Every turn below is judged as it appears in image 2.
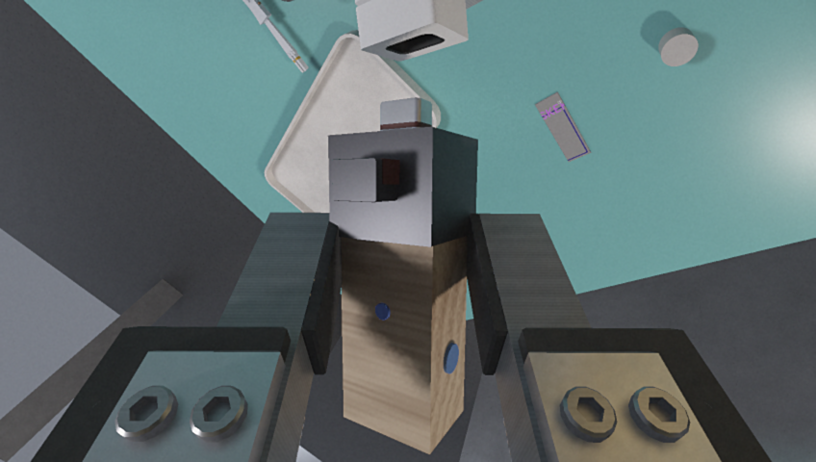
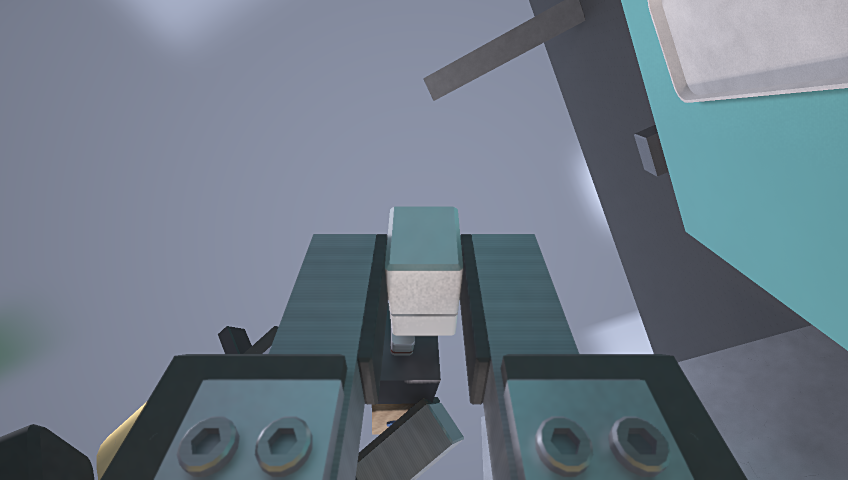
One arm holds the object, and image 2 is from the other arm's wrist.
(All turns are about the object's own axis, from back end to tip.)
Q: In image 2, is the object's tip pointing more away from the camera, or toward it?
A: toward
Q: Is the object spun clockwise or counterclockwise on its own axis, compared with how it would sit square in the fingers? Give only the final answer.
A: clockwise
